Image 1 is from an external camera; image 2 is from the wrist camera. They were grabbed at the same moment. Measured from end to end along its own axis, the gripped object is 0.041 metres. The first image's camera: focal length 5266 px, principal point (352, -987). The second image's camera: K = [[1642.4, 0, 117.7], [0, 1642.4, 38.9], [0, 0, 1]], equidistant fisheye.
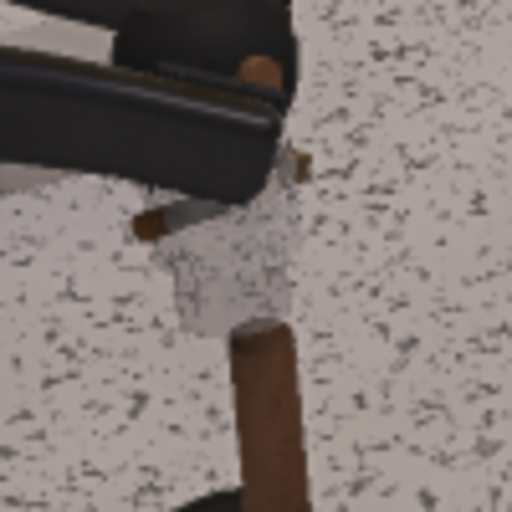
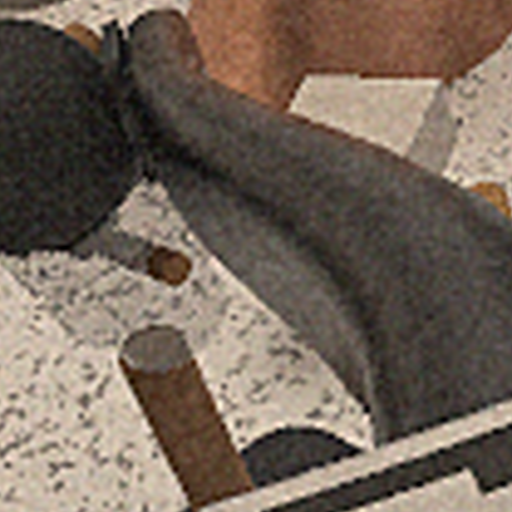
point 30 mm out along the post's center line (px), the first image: (238, 116)
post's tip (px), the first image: (260, 333)
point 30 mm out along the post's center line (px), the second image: (56, 151)
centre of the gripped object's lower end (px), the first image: (235, 318)
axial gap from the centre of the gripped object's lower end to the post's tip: 4.9 mm
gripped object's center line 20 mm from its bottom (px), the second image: (77, 210)
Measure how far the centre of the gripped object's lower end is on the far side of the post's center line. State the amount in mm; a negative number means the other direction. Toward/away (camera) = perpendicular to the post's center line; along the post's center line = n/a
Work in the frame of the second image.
-3.1
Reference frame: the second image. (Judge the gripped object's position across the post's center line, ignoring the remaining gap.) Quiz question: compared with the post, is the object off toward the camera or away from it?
Toward it
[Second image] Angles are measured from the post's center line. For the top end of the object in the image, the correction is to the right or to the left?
right
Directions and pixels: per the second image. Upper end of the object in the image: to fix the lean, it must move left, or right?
right
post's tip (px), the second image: (149, 347)
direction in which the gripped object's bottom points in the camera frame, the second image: [0.51, 0.67, 0.54]
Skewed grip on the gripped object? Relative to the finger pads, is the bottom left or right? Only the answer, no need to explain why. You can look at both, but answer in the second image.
right
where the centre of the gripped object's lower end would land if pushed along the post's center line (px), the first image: (239, 353)
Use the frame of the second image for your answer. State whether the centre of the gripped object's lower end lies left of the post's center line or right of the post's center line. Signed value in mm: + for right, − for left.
+3.7
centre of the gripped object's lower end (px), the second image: (173, 320)
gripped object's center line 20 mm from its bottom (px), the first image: (216, 158)
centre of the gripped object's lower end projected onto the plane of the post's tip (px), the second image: (187, 350)
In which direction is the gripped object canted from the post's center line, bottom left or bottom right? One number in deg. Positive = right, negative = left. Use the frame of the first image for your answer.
+1
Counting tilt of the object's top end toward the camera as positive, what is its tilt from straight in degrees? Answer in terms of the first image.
-12°
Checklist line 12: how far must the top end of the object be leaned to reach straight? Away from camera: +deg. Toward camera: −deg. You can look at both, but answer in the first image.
-12°
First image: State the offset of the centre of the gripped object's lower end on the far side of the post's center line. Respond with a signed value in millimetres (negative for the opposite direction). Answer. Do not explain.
-3.9
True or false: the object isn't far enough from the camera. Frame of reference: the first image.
True
